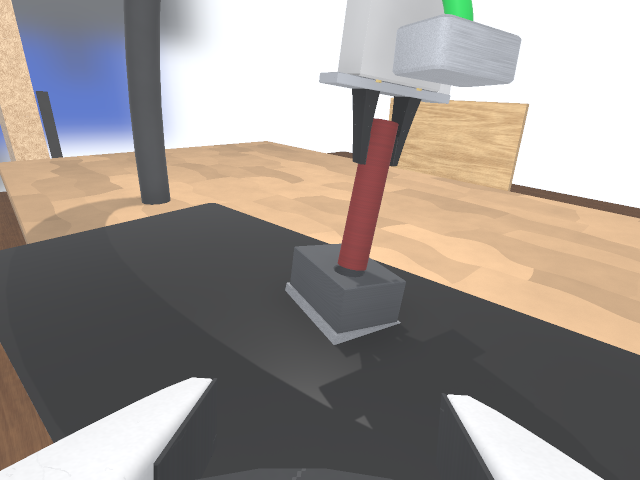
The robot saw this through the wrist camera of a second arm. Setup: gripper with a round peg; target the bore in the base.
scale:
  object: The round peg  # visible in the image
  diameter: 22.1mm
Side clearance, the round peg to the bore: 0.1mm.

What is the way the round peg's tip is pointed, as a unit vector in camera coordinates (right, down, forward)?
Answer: [-0.19, 0.96, 0.20]
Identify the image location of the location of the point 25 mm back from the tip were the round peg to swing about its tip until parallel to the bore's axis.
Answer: [357, 234]
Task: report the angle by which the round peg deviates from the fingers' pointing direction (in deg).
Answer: 7.7
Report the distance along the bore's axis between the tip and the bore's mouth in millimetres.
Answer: 4.1 mm
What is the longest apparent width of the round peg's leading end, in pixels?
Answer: 29
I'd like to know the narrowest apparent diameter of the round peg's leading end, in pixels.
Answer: 7
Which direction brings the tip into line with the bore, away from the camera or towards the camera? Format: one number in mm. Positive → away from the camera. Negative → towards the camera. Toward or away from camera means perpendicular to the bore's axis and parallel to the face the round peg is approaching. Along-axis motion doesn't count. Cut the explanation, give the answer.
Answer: 0.0
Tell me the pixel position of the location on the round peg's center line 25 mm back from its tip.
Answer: [358, 233]
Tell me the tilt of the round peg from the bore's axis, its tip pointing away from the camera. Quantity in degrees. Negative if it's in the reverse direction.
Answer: -7.3
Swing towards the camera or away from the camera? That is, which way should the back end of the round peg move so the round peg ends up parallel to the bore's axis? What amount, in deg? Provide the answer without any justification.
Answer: 7.3° towards
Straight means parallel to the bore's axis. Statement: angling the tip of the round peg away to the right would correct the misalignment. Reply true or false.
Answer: true
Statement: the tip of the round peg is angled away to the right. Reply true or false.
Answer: false
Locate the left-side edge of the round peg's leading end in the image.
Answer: [337, 262]
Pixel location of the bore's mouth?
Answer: [349, 270]
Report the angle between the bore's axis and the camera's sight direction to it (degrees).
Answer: 67.4
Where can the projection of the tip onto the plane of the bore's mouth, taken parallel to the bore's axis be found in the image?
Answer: [351, 270]
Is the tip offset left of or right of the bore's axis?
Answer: right
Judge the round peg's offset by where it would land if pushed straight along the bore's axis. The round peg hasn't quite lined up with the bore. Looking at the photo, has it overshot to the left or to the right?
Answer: It has overshot to the right.
